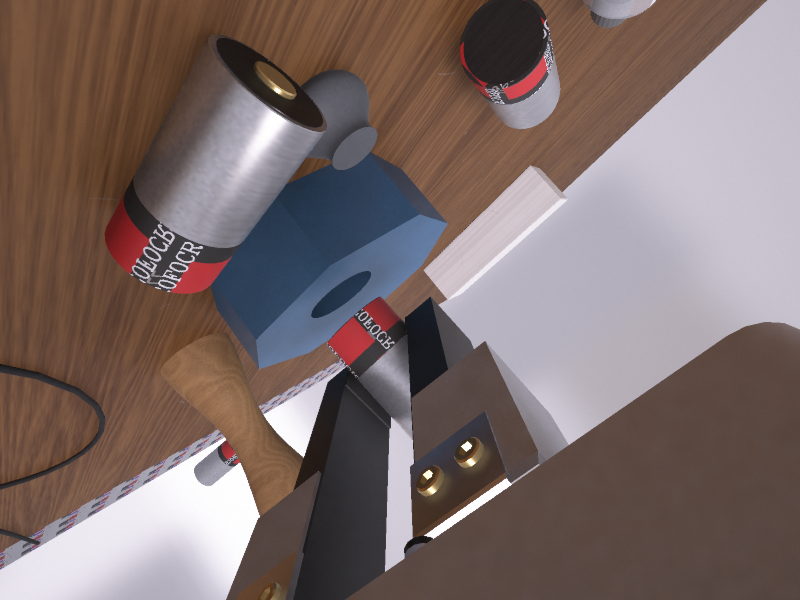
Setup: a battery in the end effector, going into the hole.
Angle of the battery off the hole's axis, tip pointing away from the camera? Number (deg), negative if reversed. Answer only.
-6

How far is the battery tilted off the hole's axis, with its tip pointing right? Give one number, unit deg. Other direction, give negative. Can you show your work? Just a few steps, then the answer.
Tip at (353, 320)
20 mm back along its center line: (391, 361)
If it were straight, that would be at (387, 364)
The difference has a component of 4.5 px right
At about 2.83 px/mm, that's 4.5 / 2.83 = 1.6 mm
Its rear end leans asin(1.6 / 20) = 5° that way, so its tip points left
Answer: -5

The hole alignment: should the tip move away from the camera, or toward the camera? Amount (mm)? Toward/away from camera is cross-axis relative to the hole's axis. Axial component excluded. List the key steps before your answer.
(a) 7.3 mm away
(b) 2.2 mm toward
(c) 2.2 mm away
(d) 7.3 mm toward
Tip at (353, 320), hole at (341, 295)
Gap along the axis ≈ 12.1 mm
Pushed straight in, it lands at (333, 294)
Its miss has a component of 5.2 px toward the camera
Scale that way ≈ 0.71 px/mm
Offset = 5.2 / 0.71 = 7.3 mm
Answer: a
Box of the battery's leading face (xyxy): [326, 295, 380, 344]
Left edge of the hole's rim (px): (312, 317)
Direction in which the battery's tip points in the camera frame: [-0.67, -0.74, 0.06]
